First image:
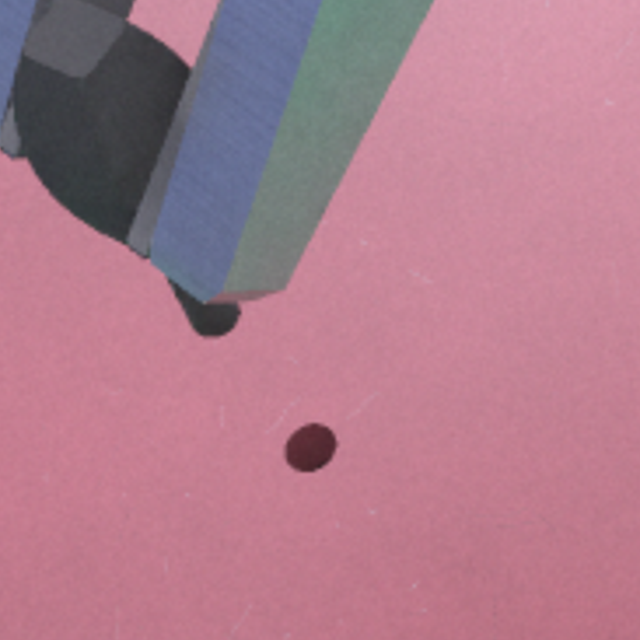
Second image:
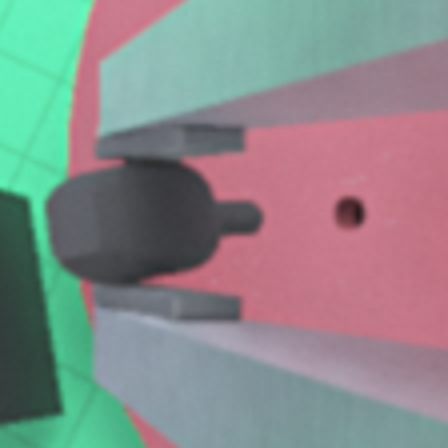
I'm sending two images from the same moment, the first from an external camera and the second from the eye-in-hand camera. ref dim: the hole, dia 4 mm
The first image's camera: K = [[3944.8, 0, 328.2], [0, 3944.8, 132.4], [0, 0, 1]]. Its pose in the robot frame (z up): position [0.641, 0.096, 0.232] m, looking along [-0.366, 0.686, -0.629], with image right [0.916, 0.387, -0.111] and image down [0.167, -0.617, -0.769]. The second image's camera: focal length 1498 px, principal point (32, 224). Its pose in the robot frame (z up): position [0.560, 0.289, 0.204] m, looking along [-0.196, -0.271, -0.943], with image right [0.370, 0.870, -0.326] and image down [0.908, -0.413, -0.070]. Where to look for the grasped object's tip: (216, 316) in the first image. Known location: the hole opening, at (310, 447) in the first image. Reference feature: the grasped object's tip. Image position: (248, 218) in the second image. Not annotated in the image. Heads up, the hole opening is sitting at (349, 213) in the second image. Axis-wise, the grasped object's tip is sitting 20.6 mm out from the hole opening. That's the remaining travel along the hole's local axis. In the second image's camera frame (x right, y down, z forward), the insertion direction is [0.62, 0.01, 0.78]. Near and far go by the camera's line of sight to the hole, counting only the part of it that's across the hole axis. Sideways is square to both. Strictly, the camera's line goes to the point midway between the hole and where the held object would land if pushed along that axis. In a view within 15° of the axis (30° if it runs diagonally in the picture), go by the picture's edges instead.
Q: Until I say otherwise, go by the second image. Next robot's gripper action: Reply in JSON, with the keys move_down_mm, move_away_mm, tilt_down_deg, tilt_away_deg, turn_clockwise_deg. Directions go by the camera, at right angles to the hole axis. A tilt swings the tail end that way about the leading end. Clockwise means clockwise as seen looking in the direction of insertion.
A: {"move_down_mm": -0.9, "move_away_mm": -0.7, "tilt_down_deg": -2, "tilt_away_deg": 4, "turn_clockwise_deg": 0}

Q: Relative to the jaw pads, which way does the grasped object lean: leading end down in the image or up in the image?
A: Up
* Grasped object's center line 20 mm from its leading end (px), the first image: (130, 149)
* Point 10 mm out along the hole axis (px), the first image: (265, 379)
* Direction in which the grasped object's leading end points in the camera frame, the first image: [0.25, 0.57, 0.79]
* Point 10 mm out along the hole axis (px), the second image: (305, 211)
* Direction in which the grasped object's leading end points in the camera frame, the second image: [0.57, -0.02, 0.82]
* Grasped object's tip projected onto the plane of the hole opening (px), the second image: (343, 220)
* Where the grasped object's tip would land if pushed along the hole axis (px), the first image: (311, 460)
